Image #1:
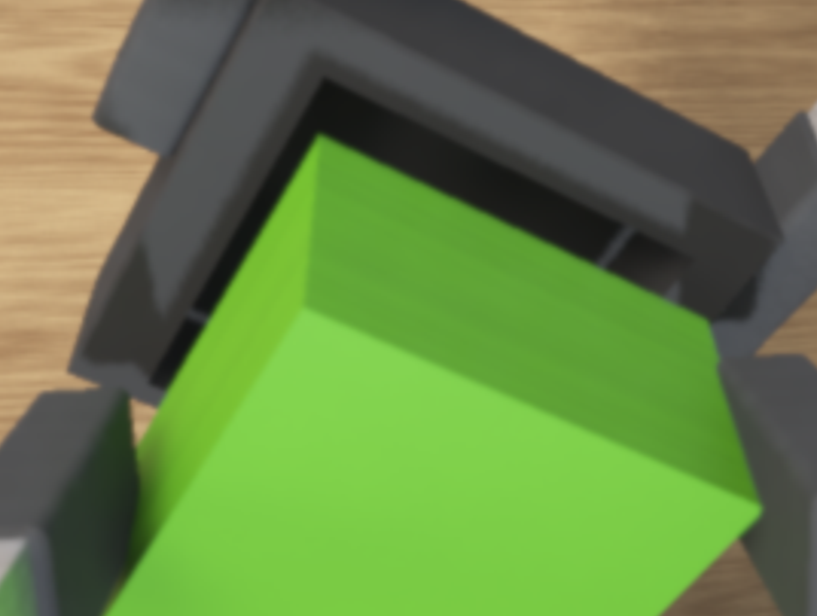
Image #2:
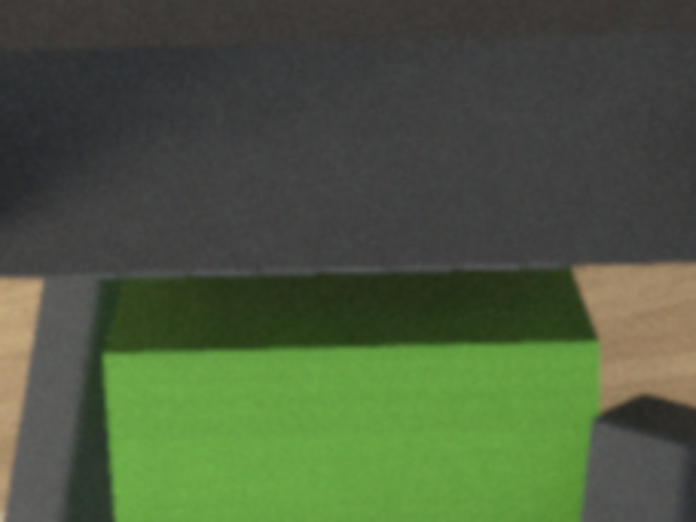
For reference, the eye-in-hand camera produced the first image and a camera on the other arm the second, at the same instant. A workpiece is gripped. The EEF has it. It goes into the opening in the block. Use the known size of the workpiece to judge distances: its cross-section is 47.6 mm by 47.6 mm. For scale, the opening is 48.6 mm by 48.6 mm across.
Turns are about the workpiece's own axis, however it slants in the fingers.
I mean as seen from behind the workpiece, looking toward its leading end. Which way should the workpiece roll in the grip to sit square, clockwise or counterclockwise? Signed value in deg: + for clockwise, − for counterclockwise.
-32

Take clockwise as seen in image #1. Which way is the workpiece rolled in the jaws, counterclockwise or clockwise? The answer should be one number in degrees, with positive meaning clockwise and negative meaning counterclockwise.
+32

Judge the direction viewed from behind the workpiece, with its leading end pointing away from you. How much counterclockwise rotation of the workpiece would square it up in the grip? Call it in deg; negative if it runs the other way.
+32
